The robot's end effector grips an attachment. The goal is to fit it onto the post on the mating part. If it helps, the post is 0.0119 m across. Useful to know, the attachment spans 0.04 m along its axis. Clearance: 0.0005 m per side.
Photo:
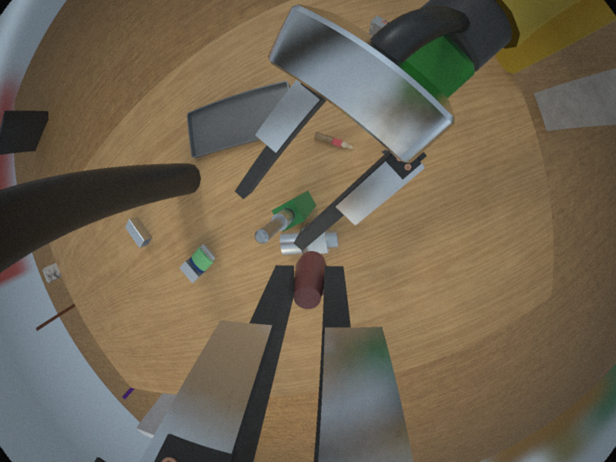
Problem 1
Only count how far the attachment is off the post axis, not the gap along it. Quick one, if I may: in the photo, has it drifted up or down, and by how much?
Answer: Down, 8.2 mm
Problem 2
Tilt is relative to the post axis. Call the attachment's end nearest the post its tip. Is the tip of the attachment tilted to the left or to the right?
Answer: The tip is tilted to the left.
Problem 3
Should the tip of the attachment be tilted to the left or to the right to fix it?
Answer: The tip should be tilted to the right.
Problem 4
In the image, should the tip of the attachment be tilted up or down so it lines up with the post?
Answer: down
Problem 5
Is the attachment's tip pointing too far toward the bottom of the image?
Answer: No
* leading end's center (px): [312, 262]
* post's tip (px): [260, 237]
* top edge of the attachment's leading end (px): [312, 250]
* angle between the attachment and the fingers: 0.0°
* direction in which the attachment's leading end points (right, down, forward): [0.08, -0.31, 0.95]
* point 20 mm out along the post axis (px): [250, 245]
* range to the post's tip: 18.0 cm
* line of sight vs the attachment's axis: 25.9°
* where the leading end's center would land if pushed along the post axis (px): [316, 250]
